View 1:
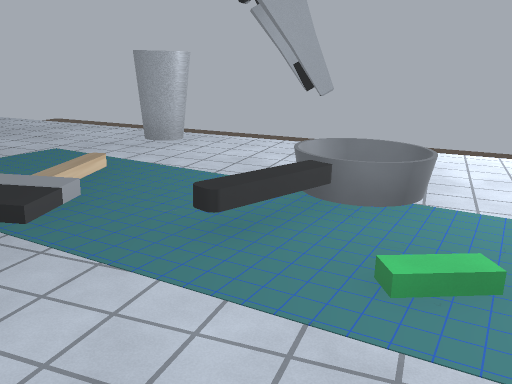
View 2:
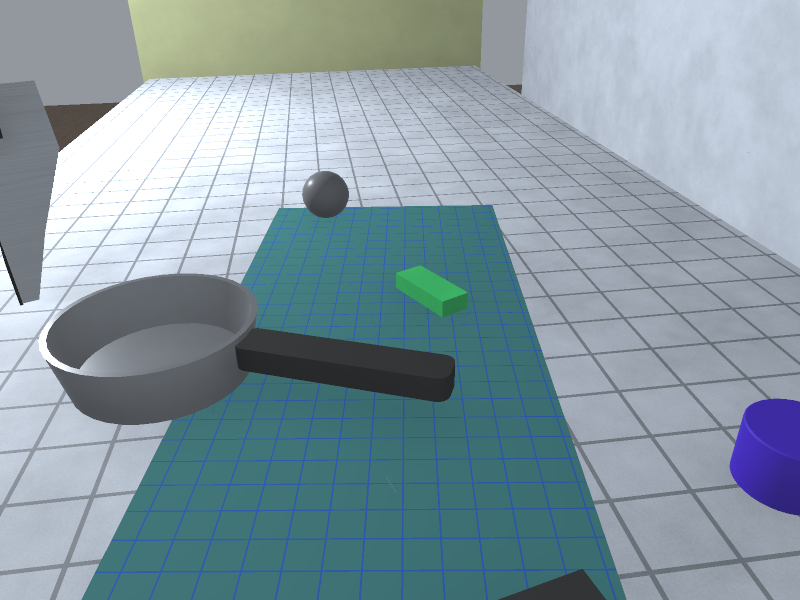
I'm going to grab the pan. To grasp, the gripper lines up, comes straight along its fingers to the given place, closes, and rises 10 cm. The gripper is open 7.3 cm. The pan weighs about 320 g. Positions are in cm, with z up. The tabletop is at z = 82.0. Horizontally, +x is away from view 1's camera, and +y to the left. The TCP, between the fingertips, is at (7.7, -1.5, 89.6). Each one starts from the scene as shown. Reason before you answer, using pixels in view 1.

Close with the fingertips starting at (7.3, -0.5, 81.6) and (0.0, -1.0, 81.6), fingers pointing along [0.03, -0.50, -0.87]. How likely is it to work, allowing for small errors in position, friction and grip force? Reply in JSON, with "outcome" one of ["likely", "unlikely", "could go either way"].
Open fingertips: (305, 169) and (318, 187)
Their height above the table: -0.4 cm
Way in: a finger hits the pan at (295, 145).
Answer: {"outcome": "unlikely"}

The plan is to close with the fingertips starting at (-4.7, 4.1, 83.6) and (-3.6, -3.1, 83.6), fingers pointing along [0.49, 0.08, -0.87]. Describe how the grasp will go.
Open fingertips: (262, 176) and (351, 175)
Their height above the table: 1.6 cm
Way in: clear.
The fingers overlap it by 2.4 cm from their tips.
Width at the pads: 2.4 cm
Once gripped, the pads press on it about 20° from head-on.
Weight: about 320 g
Center of mass: (354, 176)
That's more twist than the pads can resist.
Answer: It swings in the fingers, since they grip too far from its center of mass.

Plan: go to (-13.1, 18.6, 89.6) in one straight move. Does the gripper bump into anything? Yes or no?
Path of the gripper's tip: (318, 90) to (13, 102)
Height above the table: 7.6 cm to 7.6 cm
Nothing is in the way.
Answer: No
